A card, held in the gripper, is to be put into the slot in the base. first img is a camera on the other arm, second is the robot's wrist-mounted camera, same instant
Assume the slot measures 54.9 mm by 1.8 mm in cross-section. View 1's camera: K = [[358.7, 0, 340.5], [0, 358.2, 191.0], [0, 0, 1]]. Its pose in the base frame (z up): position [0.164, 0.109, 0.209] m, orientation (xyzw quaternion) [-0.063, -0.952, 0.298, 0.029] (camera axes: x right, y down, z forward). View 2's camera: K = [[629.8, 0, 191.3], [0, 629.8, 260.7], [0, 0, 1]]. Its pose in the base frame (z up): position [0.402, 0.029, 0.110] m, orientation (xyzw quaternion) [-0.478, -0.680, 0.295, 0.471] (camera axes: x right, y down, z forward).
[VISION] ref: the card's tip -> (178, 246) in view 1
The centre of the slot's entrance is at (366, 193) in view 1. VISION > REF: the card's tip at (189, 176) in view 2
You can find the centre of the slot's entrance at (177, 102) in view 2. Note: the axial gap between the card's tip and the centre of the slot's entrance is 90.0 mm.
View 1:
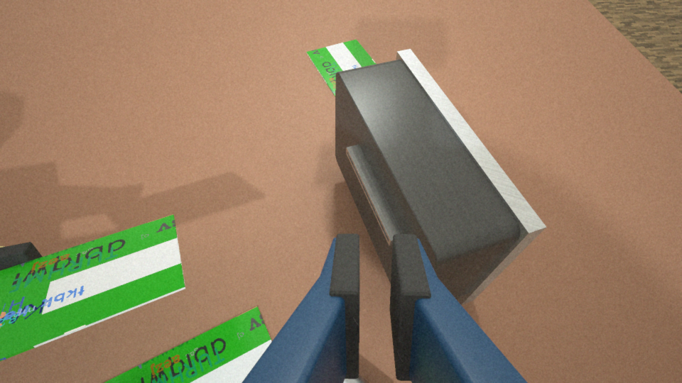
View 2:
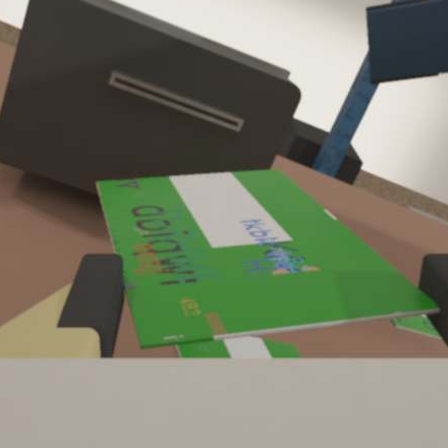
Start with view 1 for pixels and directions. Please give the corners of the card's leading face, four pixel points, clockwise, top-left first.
(173, 215), (174, 216), (185, 286), (184, 284)
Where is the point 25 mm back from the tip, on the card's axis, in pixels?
(118, 268)
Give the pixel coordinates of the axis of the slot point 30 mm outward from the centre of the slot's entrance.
(307, 209)
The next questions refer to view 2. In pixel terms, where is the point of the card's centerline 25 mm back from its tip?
(210, 205)
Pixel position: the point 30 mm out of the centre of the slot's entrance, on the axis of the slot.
(182, 119)
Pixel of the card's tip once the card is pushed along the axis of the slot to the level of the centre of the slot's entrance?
(172, 108)
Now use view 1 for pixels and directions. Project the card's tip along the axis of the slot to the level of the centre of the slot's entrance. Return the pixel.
(364, 194)
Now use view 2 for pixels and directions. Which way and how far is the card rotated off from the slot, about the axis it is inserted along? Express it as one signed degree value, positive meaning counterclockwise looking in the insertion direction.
+21°
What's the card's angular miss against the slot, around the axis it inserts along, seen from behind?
21 degrees counterclockwise
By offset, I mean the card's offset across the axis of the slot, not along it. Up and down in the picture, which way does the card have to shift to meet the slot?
Up
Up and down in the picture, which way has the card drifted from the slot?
Down
